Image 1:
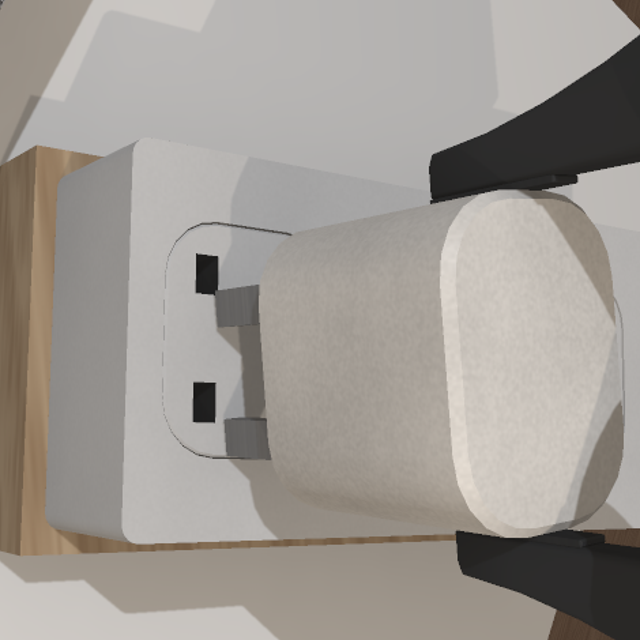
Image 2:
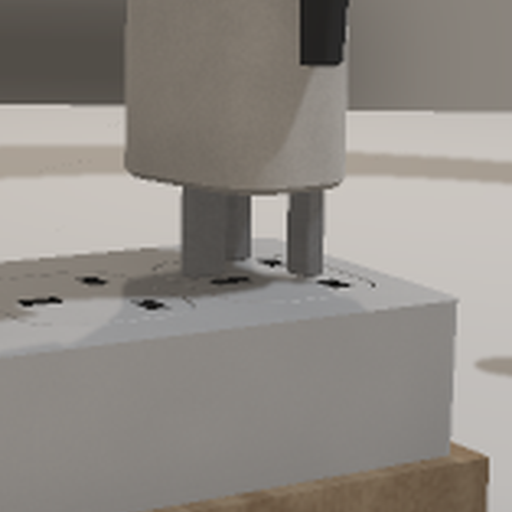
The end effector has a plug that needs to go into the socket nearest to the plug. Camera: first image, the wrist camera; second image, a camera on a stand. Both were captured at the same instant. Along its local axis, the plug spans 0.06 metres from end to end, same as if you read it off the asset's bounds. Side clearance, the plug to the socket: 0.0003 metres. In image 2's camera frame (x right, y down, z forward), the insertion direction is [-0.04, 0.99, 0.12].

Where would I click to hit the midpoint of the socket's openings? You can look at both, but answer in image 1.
(251, 342)
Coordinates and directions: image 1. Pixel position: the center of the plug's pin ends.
(274, 368)
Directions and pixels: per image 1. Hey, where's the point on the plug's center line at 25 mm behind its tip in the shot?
(365, 365)
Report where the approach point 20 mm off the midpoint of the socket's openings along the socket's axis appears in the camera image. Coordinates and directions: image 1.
(322, 333)
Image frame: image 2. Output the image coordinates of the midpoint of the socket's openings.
(262, 277)
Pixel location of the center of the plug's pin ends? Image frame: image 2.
(232, 271)
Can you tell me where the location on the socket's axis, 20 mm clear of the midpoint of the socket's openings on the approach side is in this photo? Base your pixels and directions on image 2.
(266, 177)
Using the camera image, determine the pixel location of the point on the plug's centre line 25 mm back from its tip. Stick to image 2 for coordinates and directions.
(234, 146)
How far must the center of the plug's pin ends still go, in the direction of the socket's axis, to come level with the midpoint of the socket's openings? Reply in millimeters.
0.7 mm
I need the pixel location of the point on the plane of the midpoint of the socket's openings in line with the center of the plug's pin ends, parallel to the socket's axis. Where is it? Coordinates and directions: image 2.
(231, 274)
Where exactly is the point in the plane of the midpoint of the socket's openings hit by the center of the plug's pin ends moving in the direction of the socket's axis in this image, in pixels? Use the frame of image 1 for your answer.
(271, 368)
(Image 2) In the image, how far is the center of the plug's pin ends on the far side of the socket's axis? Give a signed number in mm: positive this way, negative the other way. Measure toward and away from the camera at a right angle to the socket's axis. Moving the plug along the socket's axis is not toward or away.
1.3
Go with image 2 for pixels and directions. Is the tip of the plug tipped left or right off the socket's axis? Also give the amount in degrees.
1.0 degrees right
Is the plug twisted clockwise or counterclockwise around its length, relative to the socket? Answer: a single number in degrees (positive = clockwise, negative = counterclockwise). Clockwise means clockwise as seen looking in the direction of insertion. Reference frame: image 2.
-7.4
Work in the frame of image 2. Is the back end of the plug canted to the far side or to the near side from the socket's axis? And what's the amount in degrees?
1.7 degrees to the far side
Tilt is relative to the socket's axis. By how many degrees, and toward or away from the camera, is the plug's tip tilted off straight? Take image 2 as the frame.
1.7 degrees, toward the camera.
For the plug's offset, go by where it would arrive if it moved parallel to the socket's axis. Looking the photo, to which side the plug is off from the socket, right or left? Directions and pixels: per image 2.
Left
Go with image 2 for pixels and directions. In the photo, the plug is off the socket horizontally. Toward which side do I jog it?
The right side
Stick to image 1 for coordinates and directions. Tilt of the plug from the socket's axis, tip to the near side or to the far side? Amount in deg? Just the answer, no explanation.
0.4 degrees to the far side
